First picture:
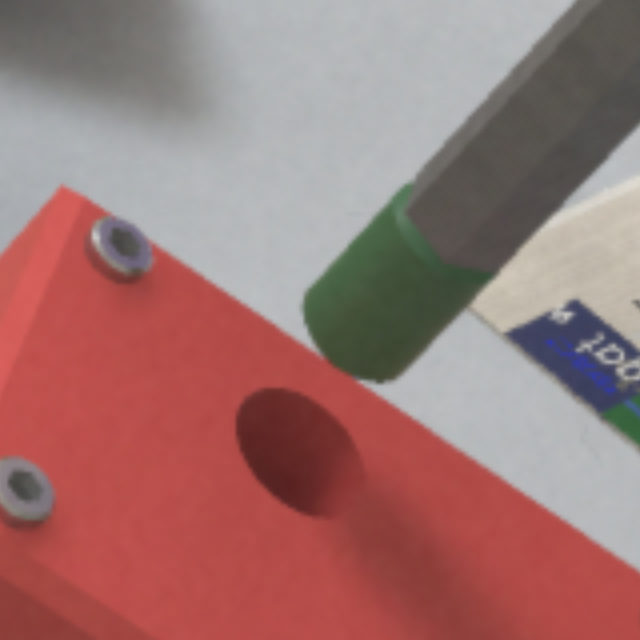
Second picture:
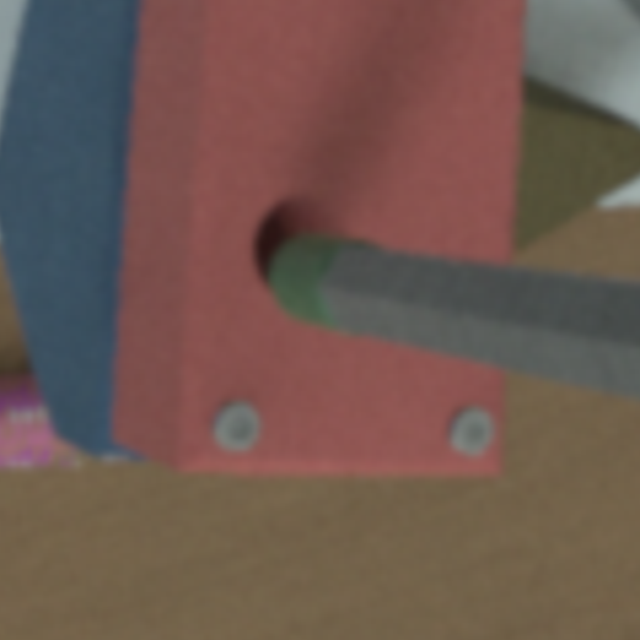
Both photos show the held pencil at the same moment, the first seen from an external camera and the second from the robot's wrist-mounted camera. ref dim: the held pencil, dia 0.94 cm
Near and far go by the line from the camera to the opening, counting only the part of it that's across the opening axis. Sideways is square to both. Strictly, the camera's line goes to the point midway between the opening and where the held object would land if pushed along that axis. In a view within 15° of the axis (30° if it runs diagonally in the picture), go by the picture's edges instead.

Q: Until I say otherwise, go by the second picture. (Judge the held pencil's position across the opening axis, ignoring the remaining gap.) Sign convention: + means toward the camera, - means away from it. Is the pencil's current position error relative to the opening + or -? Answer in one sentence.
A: The error is +.
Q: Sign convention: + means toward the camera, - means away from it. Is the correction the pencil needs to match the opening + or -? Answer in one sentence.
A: The correction is -.
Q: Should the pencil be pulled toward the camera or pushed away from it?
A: pushed
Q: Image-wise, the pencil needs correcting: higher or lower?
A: Higher
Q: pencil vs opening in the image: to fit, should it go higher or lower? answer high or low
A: high
